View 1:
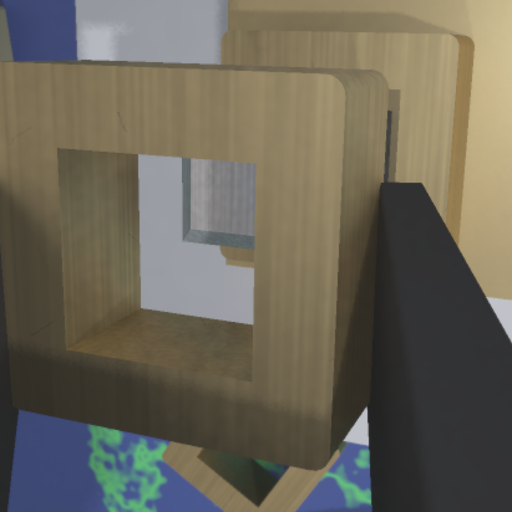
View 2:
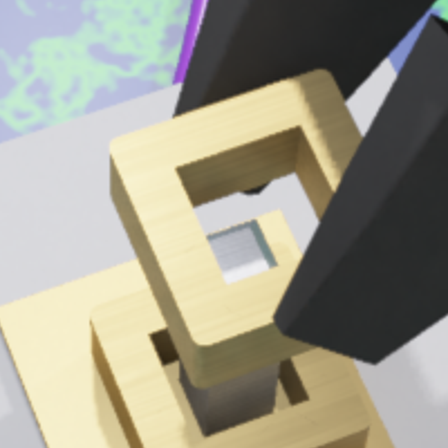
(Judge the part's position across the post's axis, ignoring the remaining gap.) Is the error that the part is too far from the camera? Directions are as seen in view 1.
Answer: Yes
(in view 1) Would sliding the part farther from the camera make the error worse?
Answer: Yes
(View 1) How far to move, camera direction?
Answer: 1.9 mm toward the camera.
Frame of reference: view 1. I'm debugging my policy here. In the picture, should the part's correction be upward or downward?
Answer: Upward
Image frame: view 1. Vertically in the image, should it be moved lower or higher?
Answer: Higher
